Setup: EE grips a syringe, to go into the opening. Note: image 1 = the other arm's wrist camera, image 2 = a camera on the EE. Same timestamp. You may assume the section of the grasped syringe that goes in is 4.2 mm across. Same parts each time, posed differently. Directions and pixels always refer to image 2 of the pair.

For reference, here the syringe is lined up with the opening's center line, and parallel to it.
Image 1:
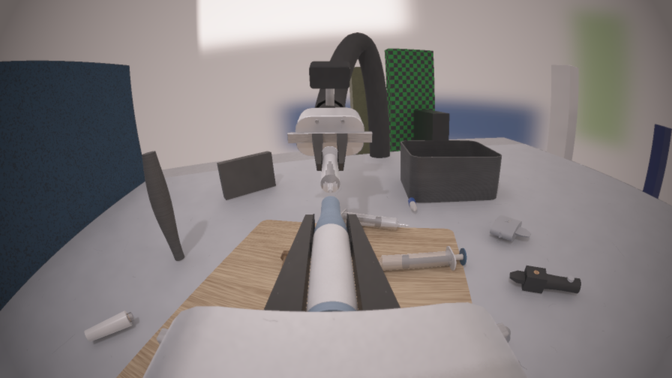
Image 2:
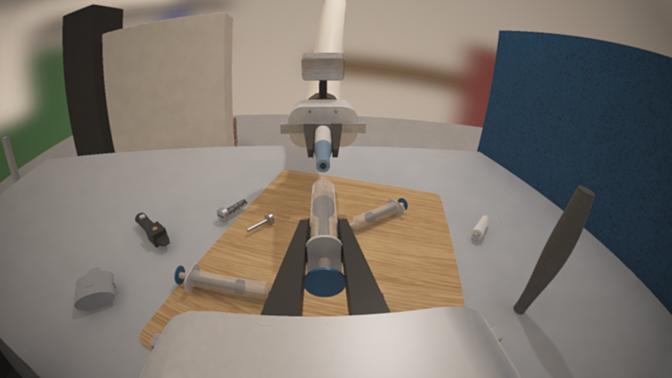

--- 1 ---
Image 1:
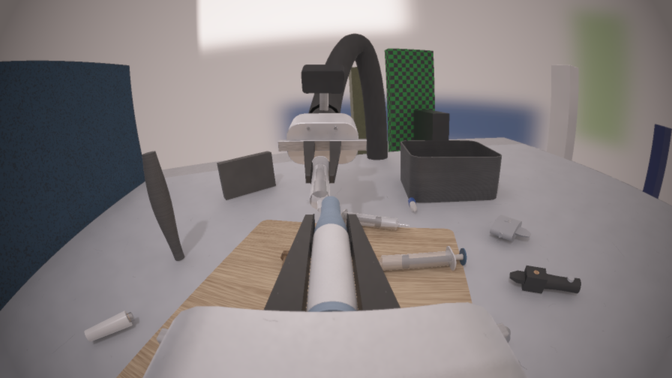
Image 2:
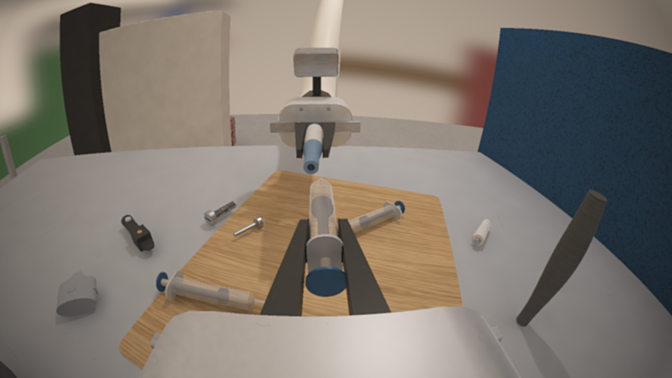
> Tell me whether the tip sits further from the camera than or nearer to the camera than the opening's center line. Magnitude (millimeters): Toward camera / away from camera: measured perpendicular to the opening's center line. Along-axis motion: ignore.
Further, 7 mm
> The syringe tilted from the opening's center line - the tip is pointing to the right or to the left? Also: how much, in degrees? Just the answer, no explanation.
Left, 1°
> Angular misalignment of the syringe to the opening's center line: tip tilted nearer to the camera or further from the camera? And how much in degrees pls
Further, 1°
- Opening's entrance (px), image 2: (311, 167)
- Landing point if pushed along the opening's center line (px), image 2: (320, 175)

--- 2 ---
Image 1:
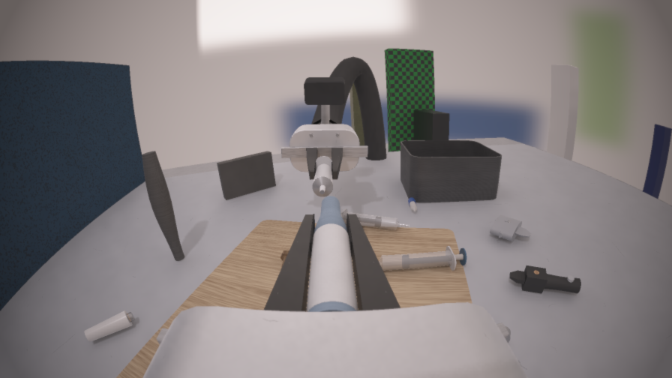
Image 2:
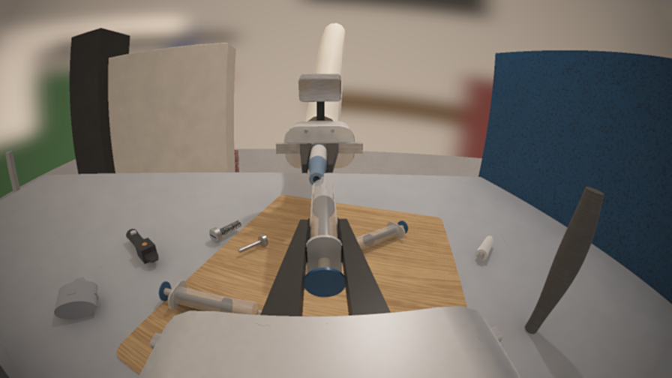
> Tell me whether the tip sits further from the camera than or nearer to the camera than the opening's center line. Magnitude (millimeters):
Nearer, 5 mm
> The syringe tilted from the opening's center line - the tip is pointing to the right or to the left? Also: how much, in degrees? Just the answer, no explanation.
Left, 1°
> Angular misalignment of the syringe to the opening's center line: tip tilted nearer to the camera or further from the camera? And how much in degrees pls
Nearer, 8°
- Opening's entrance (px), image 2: (316, 179)
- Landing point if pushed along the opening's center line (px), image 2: (323, 174)
